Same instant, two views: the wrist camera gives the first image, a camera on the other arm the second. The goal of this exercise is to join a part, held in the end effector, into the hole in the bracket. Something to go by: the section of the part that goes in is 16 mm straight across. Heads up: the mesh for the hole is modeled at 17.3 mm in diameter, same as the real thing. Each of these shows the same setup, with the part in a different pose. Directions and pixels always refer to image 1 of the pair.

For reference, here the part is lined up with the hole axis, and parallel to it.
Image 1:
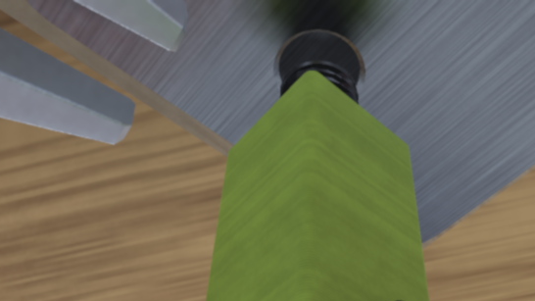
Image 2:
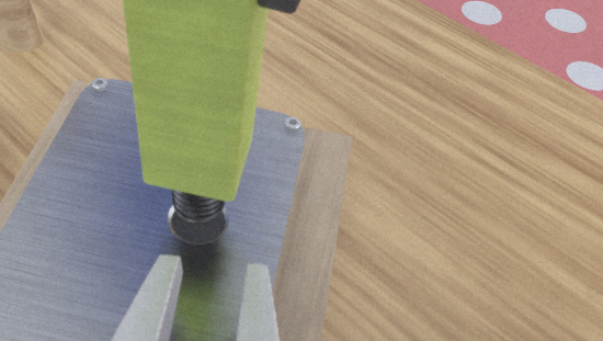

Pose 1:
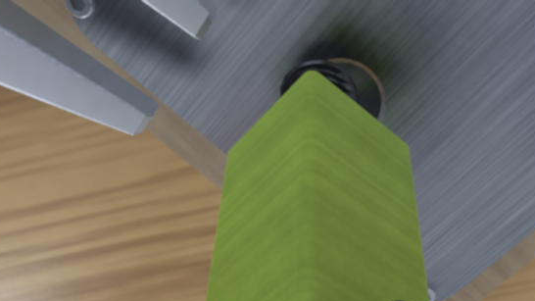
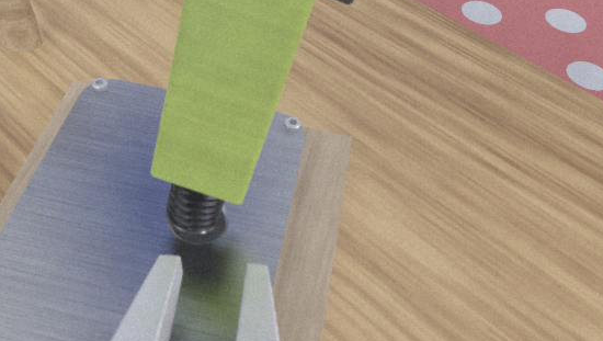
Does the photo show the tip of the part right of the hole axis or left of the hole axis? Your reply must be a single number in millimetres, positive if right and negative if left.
-5.1
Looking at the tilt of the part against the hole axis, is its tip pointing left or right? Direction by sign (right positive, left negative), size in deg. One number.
-8
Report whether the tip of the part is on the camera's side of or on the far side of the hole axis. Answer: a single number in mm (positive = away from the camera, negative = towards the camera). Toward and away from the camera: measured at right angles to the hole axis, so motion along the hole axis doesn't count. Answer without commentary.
-3.5
